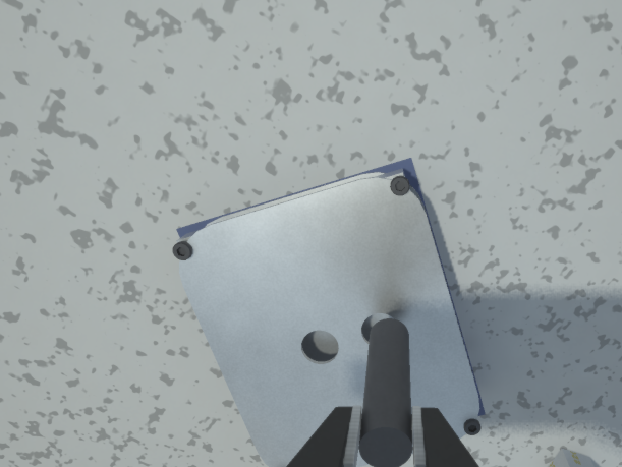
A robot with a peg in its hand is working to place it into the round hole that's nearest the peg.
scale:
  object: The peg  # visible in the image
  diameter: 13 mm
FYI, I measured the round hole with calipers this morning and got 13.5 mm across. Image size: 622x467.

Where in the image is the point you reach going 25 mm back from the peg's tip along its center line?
[388, 379]

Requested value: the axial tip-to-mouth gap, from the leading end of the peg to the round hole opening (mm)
12.5 mm

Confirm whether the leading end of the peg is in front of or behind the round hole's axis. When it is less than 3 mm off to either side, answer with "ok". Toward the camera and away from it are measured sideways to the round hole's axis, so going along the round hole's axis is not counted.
In front

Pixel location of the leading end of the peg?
[389, 335]

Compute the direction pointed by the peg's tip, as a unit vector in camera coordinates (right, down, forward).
[0.01, -0.41, 0.91]

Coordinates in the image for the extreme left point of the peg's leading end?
[369, 334]

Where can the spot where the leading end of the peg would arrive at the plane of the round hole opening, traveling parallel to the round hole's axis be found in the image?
[389, 320]

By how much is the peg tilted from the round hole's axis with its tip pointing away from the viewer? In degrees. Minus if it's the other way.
-6

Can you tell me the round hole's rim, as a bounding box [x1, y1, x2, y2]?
[361, 313, 399, 347]

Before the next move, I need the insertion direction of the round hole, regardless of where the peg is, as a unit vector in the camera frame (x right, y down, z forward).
[0.00, -0.32, 0.95]

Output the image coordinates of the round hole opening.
[380, 330]
